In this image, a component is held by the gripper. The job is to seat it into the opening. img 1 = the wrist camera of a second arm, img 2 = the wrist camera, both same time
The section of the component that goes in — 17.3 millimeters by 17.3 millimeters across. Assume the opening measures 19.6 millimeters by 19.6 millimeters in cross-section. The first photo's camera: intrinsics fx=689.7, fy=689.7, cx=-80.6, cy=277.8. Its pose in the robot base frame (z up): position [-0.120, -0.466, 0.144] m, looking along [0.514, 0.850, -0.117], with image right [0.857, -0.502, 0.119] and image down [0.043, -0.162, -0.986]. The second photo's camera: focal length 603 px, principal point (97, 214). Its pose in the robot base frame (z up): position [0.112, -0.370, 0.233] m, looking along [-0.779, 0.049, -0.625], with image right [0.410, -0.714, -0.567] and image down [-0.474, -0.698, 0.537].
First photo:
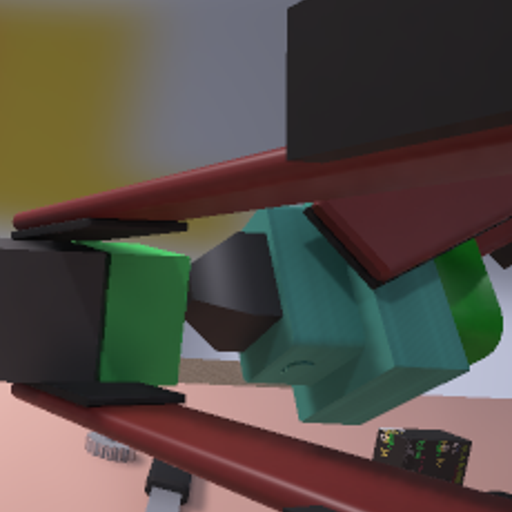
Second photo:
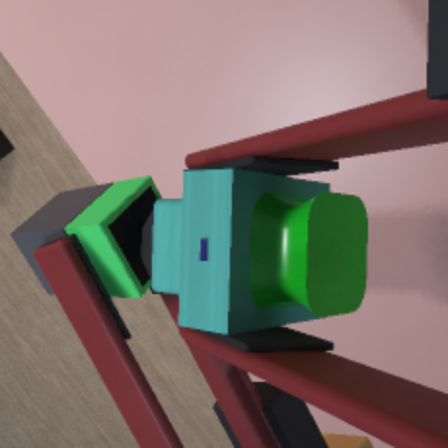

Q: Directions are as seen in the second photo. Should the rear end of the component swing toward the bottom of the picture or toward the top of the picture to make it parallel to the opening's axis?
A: up

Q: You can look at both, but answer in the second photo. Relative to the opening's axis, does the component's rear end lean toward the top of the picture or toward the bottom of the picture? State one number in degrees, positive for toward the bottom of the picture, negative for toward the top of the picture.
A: 5.5

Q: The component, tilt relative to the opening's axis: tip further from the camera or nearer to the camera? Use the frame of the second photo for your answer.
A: nearer

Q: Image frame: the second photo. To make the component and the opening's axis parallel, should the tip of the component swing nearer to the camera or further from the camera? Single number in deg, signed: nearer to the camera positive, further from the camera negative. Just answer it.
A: -3.4

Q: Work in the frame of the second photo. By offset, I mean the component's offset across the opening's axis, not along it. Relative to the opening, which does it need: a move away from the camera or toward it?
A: away

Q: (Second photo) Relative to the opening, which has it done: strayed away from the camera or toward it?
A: toward
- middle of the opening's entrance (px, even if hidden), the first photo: (157, 309)
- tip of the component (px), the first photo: (184, 290)
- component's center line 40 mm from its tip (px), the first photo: (392, 301)
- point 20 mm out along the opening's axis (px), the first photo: (255, 313)
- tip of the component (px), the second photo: (151, 242)
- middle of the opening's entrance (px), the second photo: (146, 235)
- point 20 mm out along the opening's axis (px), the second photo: (204, 230)
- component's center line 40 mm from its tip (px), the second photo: (295, 251)
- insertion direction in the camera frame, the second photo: [-0.64, 0.08, 0.77]
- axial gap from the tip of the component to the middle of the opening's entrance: 0.005 m
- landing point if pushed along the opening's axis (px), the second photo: (137, 243)
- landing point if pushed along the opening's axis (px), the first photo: (159, 289)

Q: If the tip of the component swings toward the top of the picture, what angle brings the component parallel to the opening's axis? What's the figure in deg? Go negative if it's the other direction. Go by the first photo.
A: -0.9

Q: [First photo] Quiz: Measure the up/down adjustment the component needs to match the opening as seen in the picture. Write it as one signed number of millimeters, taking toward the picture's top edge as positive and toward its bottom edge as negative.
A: -4 mm

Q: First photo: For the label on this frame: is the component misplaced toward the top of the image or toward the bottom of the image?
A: Top
